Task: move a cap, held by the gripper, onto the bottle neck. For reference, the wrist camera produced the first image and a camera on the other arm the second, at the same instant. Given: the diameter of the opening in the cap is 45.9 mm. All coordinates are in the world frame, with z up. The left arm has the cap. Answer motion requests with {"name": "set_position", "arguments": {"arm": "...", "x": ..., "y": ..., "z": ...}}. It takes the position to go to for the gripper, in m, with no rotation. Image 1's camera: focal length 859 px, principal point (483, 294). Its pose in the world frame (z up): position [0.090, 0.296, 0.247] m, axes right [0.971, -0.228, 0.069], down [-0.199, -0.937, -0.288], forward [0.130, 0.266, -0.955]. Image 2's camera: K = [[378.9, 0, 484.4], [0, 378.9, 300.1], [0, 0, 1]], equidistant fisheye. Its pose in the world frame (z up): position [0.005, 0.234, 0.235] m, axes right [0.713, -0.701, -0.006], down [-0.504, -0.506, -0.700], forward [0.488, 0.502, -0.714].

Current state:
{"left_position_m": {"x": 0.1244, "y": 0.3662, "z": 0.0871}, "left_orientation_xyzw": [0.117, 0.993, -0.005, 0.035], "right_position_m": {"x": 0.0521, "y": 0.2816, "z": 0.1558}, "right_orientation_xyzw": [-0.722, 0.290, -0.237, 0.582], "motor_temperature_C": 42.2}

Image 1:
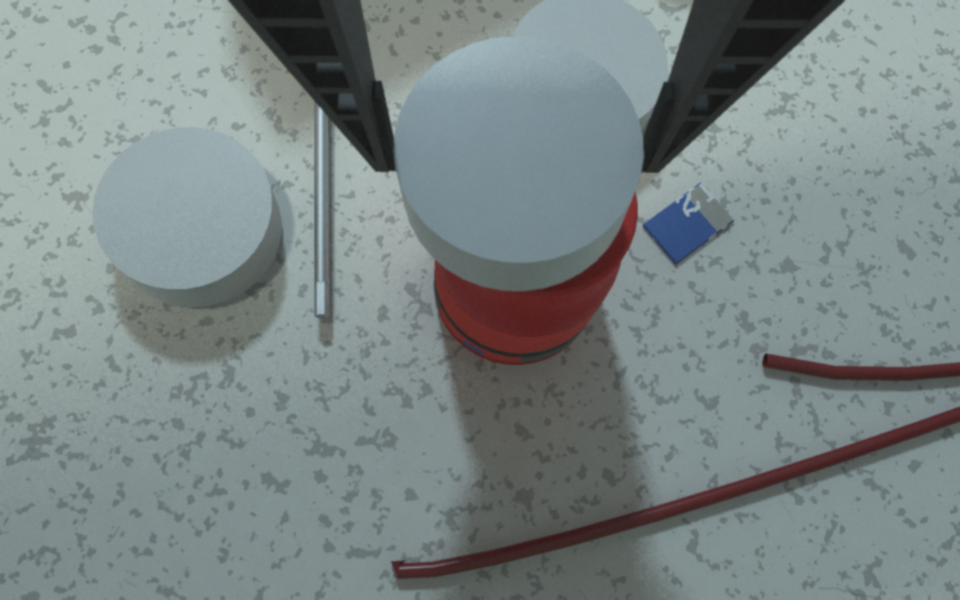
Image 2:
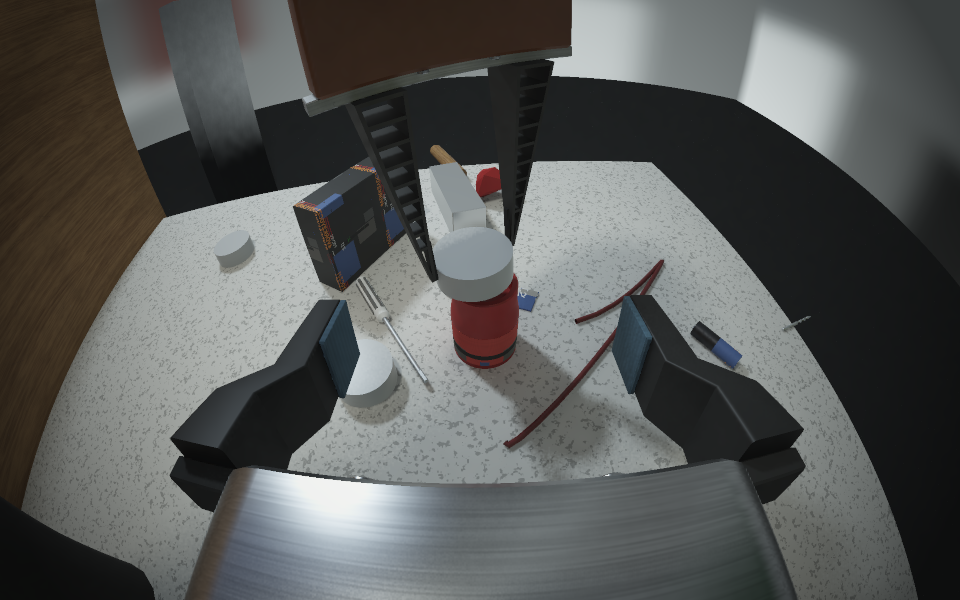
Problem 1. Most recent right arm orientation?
[-0.722, 0.290, -0.237, 0.582]
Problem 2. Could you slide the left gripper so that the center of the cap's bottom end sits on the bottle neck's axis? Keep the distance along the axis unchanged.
{"name": "set_position", "arguments": {"arm": "left", "x": 0.1320, "y": 0.3651, "z": 0.0871}}
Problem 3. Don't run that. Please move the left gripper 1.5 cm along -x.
{"name": "set_position", "arguments": {"arm": "left", "x": 0.1094, "y": 0.3662, "z": 0.0871}}
